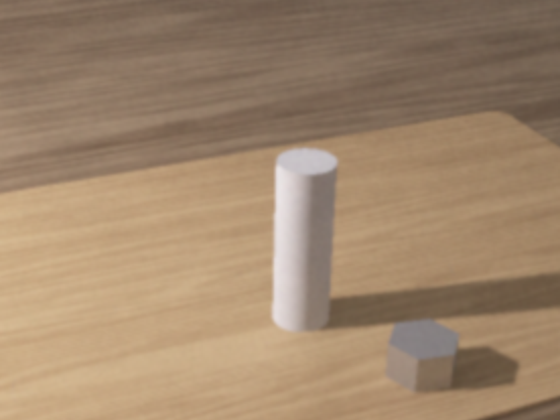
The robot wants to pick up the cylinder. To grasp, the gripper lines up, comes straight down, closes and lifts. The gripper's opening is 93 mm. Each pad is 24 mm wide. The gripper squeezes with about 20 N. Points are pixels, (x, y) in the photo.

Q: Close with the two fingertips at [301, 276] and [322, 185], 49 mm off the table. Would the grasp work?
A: Yes.
